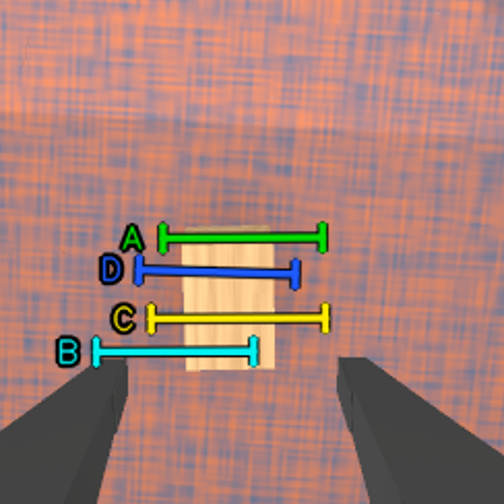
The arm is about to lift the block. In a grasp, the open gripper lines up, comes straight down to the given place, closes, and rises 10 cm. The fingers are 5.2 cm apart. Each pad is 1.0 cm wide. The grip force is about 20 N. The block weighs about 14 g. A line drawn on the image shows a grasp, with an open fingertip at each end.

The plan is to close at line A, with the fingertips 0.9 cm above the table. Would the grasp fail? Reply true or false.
false
